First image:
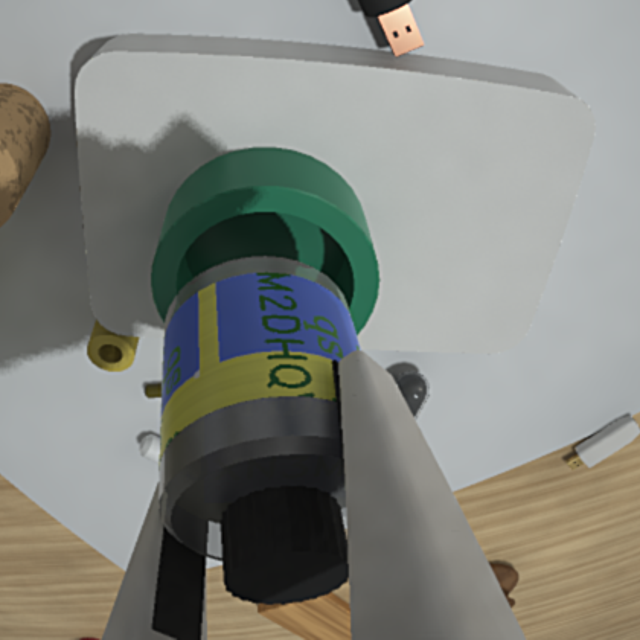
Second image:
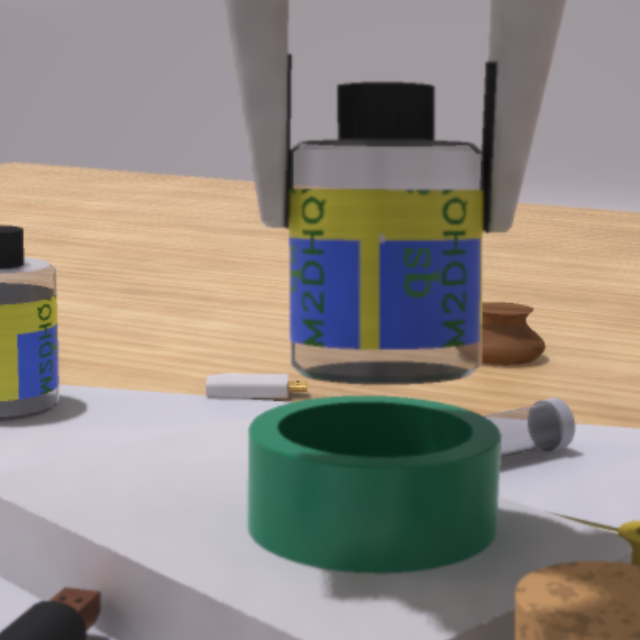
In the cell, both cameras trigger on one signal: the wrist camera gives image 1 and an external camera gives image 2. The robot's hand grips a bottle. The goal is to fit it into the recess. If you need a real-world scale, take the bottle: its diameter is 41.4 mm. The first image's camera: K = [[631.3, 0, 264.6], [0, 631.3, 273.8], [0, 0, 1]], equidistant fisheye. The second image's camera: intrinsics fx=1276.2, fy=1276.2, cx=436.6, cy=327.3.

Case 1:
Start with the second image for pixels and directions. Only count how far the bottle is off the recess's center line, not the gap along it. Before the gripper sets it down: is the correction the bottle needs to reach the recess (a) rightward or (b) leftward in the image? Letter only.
b
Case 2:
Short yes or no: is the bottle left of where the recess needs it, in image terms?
No
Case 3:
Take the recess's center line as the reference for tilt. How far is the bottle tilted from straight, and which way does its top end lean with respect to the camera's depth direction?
5.9 degrees, top end away from the camera
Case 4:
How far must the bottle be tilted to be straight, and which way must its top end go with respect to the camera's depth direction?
5.9 degrees, top end toward the camera
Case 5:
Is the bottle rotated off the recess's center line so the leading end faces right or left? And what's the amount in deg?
1.8 deg right
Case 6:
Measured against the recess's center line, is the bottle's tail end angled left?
Yes
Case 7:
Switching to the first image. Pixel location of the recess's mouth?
(265, 290)
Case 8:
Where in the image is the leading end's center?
(257, 326)
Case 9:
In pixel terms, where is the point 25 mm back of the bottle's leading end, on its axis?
(267, 411)
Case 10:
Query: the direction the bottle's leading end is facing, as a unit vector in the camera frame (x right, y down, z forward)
[-0.09, -0.61, 0.79]
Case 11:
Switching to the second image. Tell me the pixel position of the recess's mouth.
(375, 427)
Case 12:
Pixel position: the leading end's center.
(386, 372)
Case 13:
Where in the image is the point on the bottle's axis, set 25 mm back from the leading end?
(386, 257)
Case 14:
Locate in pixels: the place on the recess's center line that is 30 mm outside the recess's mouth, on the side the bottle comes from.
(379, 293)
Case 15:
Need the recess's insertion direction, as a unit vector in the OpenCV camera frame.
[-0.04, 0.98, 0.20]
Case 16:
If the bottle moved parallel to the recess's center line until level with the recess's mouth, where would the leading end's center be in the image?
(384, 428)
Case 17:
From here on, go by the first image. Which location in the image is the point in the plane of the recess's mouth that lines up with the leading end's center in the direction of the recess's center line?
(257, 293)
